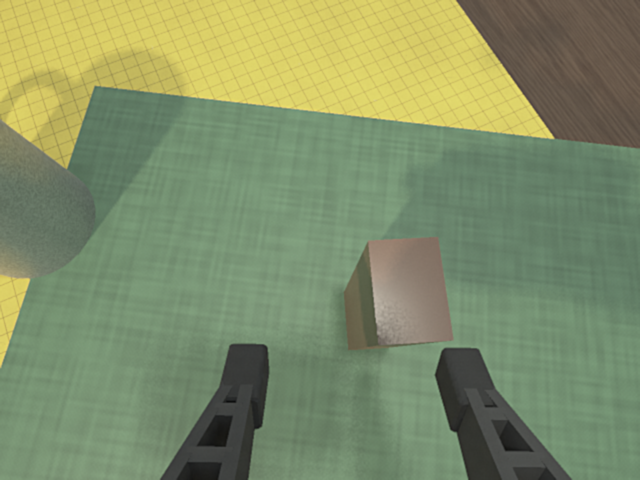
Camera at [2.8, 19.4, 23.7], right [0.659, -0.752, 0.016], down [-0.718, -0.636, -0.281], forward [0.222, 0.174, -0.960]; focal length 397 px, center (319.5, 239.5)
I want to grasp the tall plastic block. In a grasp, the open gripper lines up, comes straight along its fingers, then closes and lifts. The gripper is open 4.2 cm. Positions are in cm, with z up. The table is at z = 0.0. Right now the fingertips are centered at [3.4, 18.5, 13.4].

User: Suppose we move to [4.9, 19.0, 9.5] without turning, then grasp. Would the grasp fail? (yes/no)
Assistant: yes

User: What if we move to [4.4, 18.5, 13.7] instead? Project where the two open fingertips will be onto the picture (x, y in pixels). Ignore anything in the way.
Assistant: [296, 325] and [466, 329]

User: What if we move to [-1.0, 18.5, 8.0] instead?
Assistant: [200, 454] and [318, 456]

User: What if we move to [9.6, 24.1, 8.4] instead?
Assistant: [286, 154] and [384, 157]

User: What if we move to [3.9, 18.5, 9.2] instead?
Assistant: [290, 347] and [409, 349]

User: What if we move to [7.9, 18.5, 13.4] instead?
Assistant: [380, 231] and [533, 234]

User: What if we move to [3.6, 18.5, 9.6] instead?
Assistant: [283, 354] and [406, 356]

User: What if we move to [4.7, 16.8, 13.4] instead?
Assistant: [353, 366] and [521, 369]

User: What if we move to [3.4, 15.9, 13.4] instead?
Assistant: [351, 436] and [528, 439]
